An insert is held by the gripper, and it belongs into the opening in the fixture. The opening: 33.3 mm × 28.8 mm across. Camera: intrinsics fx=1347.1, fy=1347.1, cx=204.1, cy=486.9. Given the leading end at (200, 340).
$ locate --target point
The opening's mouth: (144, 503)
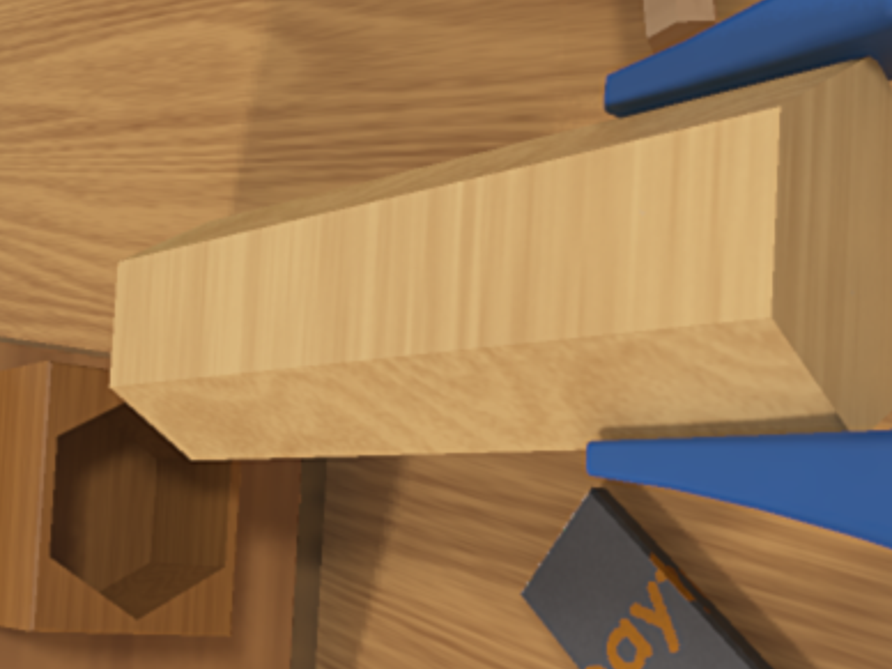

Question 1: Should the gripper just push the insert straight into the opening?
Not yet. Swing the insert's back end 6° toward the camera, pivoting on its leading end. Shift the insert 21.9 mm down in the image and 5.1 mm toward the camera. Then slide it straight in.
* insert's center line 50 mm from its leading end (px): (483, 300)
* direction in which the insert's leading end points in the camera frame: [-0.61, 0.00, 0.79]
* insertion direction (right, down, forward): [-0.53, 0.01, 0.85]
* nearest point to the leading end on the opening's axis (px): (185, 503)
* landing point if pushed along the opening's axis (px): (158, 348)
